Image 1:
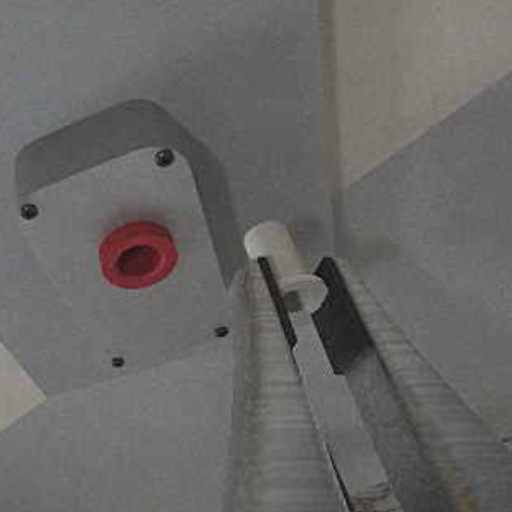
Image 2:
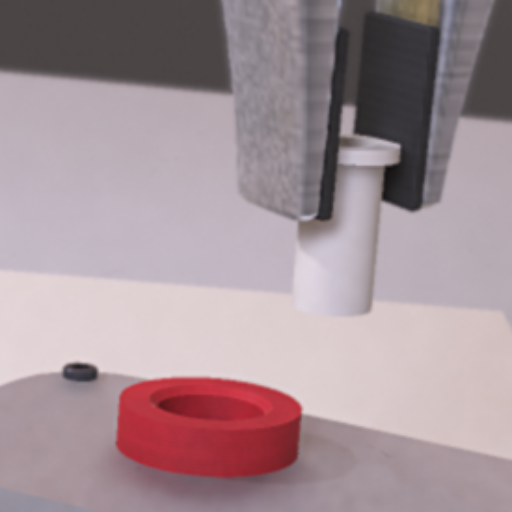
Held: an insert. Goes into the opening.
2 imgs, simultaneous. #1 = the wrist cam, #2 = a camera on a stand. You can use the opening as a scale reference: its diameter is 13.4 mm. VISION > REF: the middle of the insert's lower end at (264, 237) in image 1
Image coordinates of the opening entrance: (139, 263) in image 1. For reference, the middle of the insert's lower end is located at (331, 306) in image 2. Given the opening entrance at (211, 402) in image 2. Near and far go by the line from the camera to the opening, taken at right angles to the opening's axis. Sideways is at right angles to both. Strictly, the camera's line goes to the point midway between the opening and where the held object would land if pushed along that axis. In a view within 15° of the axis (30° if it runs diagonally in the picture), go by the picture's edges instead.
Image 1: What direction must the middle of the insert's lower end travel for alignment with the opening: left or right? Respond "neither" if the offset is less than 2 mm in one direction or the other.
left
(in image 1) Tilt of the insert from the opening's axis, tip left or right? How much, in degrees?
1° right
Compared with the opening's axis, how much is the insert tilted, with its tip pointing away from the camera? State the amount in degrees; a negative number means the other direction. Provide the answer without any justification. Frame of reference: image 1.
0
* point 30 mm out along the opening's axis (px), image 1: (160, 342)
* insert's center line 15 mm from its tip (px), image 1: (283, 276)
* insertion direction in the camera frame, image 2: [-0.11, 0.97, 0.20]
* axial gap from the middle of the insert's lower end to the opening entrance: 6 mm
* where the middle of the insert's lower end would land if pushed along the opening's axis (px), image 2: (327, 349)
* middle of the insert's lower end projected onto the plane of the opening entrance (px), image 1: (257, 222)
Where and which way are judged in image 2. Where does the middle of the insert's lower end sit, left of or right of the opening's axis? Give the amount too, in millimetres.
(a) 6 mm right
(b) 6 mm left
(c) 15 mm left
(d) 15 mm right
d
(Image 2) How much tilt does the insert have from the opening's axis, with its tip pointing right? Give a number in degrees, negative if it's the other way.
1
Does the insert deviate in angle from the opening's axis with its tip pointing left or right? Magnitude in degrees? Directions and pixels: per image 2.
1° right
